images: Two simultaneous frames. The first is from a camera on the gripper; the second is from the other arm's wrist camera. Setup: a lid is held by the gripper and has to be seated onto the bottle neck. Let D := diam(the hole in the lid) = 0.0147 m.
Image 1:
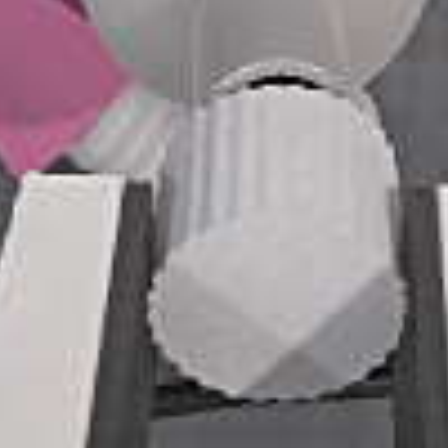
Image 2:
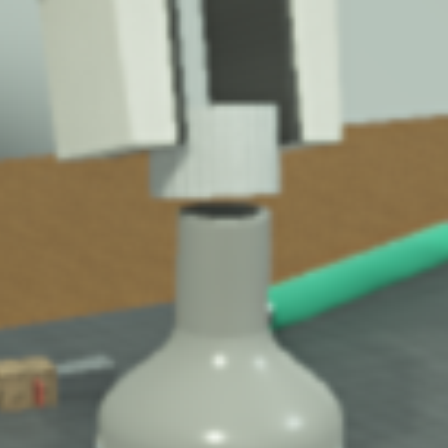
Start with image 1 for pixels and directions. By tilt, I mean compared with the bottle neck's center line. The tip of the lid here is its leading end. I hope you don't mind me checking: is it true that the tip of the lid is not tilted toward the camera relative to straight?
No

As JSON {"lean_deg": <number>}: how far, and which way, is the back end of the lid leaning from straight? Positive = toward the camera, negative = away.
{"lean_deg": -10}

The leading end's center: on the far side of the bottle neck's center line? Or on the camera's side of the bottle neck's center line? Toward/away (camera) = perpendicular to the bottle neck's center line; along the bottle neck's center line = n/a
Far side

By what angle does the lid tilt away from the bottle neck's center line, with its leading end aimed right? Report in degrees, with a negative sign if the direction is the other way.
5
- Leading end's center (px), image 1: [278, 176]
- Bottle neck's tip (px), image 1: [278, 136]
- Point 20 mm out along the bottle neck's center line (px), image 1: [297, 310]
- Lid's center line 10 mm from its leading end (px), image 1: [278, 280]
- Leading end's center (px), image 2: [215, 194]
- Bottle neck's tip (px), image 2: [223, 210]
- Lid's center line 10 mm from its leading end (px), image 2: [212, 126]
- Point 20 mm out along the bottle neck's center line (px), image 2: [225, 74]
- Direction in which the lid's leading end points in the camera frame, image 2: [0.05, 1.00, 0.05]
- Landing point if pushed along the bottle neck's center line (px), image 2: [215, 208]
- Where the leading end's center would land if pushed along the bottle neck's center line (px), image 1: [277, 161]
